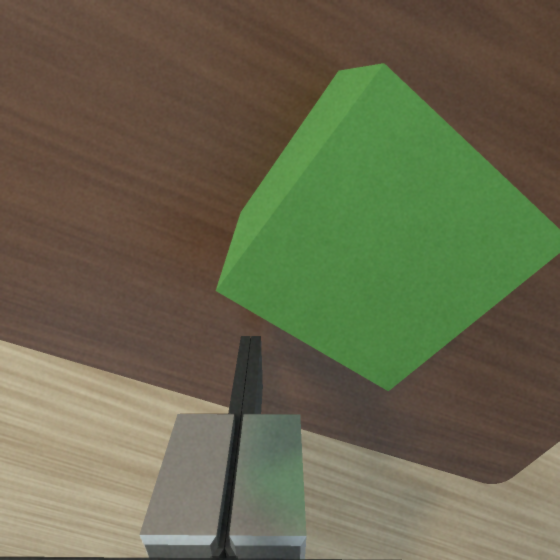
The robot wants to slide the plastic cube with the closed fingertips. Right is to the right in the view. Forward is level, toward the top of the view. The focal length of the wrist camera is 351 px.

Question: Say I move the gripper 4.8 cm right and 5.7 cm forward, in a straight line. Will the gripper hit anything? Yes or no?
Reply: Yes

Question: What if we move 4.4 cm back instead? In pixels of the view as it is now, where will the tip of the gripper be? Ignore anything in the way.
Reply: (256, 444)
